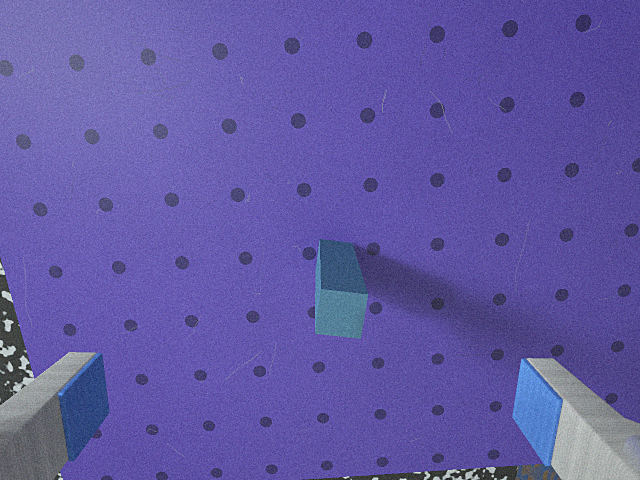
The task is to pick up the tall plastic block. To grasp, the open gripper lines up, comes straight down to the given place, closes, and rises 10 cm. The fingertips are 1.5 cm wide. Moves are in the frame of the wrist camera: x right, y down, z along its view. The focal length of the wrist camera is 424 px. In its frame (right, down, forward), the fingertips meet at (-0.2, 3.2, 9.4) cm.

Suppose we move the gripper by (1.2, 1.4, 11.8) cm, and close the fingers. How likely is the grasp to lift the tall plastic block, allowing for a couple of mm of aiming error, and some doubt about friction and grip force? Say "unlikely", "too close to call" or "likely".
too close to call

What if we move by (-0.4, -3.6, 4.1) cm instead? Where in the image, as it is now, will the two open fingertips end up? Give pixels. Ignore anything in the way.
(159, 225) and (445, 230)

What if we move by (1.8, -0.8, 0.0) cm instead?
(187, 347) and (595, 353)
